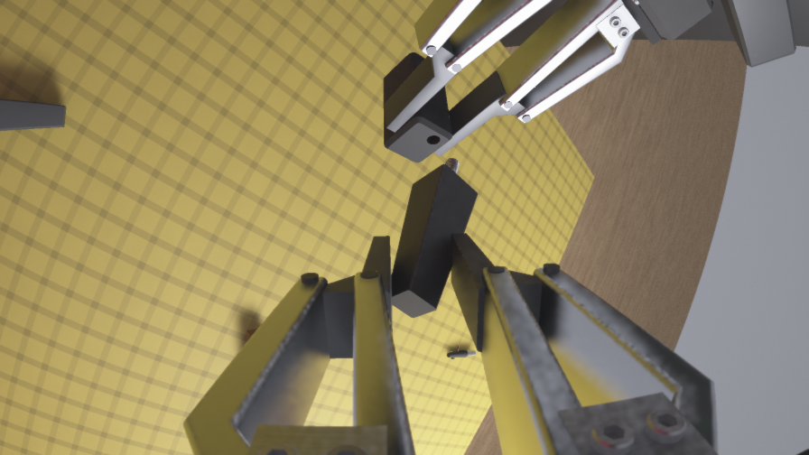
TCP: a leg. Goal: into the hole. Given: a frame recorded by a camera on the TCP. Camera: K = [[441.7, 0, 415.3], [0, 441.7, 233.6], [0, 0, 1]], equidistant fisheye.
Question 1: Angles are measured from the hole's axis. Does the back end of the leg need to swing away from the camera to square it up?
Yes

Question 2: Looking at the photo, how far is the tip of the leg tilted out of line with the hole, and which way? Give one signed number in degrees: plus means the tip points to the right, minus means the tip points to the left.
16°

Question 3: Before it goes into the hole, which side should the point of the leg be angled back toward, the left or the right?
It should be angled back toward the left.

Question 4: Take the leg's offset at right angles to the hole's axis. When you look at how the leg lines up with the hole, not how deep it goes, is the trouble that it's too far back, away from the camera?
No

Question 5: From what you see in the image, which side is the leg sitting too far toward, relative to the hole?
The right

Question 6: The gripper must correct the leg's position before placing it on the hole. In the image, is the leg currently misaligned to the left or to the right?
To the right
